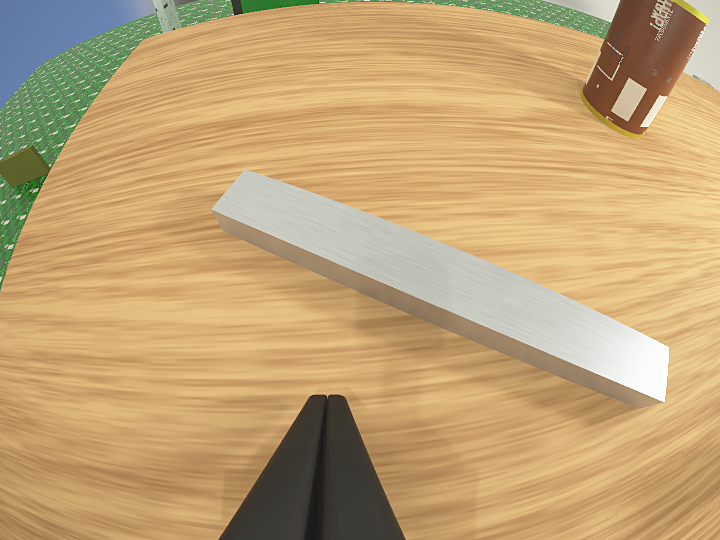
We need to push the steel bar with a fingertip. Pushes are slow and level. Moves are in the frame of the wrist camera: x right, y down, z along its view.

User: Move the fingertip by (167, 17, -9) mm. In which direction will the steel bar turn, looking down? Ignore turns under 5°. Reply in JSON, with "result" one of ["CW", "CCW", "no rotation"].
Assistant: {"result": "no rotation"}

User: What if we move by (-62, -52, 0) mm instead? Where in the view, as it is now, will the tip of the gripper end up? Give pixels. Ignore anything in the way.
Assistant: (155, 241)

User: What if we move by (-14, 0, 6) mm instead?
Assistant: (288, 391)

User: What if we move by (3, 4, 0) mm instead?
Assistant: (338, 409)
